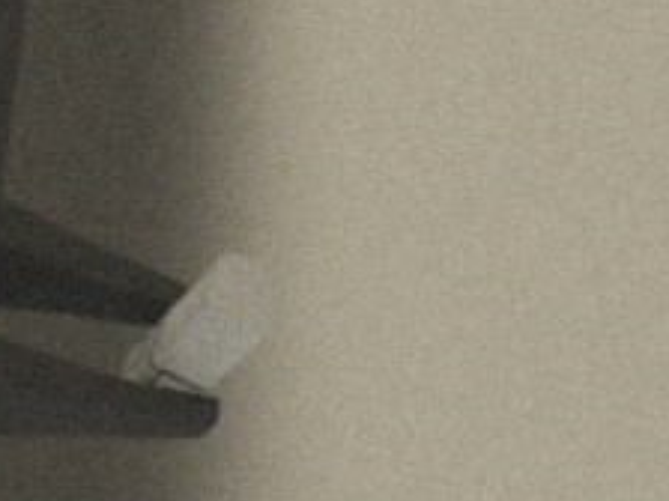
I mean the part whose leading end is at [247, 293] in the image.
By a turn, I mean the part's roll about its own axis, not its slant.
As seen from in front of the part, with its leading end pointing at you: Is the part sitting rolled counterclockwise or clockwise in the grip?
clockwise

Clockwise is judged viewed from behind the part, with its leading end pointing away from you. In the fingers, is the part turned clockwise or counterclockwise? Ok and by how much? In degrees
16° counterclockwise

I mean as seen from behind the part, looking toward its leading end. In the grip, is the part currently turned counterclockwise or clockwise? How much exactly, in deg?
16° counterclockwise
